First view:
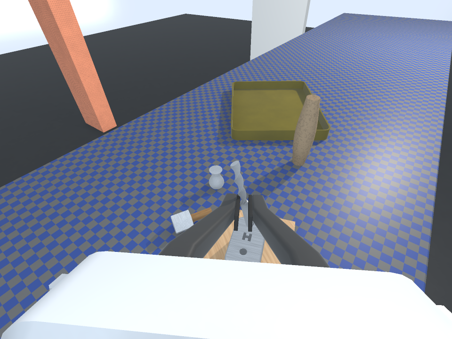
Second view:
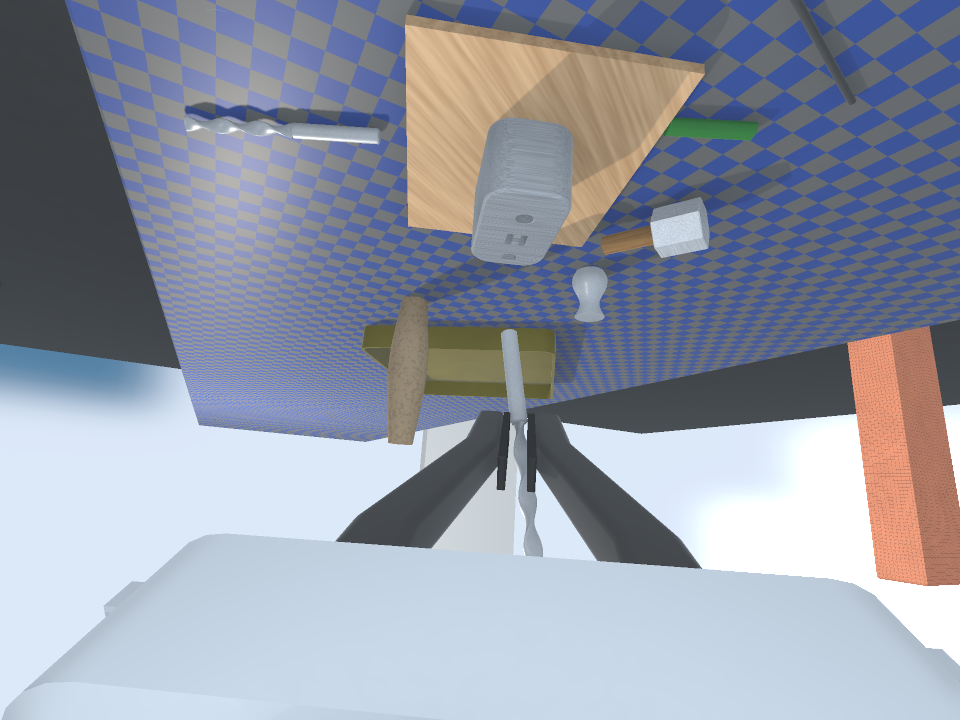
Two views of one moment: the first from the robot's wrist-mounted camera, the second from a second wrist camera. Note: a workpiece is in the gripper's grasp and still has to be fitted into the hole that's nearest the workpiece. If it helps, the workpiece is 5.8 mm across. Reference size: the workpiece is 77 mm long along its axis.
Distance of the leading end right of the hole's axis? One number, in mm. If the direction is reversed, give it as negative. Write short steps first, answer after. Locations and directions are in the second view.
Leading end at (508, 332), hole at (524, 219)
Gap along the axis ≈ 46.0 mm
Pushed straight in, it lands at (514, 217)
Its miss has a component of 10.1 px left
Scale that way ≈ 2.61 px/mm
Offset = 10.1 / 2.61 = 3.9 mm
Answer: -3.9
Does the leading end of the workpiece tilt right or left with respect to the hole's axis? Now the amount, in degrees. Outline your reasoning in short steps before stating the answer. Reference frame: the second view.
Leading end at (508, 332)
50 mm back along its center line: (524, 470)
If it were straight, that would be at (501, 474)
The difference has a component of 22.3 px right
At about 3.07 px/mm, that's 22.3 / 3.07 = 7.3 mm
Its tail end leans asin(7.3 / 50) = 8° that way, so its leading end points left
Answer: left, 8 degrees
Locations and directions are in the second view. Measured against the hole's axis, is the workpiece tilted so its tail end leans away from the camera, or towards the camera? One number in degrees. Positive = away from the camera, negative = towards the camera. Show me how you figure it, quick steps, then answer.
If it were straight, the workpiece would be seen about 72° from end-on
It's seen about 63° from end-on
Its tail end leans 72 - 63 = 9° towards the camera, so its leading end points away from the camera
Answer: -9
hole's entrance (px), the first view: (243, 251)
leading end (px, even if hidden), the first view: (249, 224)
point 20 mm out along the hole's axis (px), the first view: (243, 239)
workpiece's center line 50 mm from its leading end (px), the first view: (240, 189)
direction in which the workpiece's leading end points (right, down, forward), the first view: [0.18, 0.63, 0.76]
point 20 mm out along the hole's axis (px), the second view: (522, 267)
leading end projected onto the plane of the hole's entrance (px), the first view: (247, 253)
